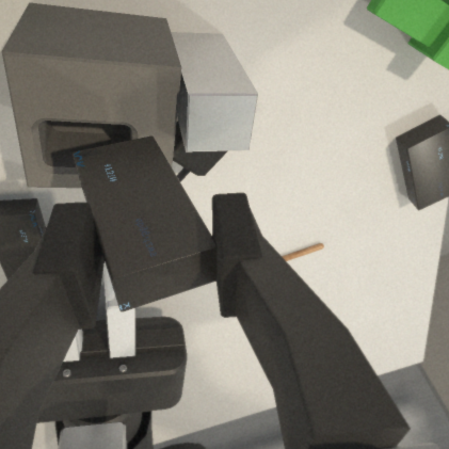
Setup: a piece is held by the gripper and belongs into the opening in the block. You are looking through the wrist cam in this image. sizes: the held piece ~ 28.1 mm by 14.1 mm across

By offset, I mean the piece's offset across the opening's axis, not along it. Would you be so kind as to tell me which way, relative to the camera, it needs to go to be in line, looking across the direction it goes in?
Away from the camera

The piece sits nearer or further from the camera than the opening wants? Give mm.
Nearer, 5 mm.

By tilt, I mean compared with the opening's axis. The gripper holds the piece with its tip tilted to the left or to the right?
The tip is tilted to the left.

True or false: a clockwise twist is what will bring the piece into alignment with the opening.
True

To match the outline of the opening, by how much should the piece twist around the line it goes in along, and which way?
Clockwise, 9°.

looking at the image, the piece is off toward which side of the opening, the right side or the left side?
the right side

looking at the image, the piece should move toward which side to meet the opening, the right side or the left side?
the left side
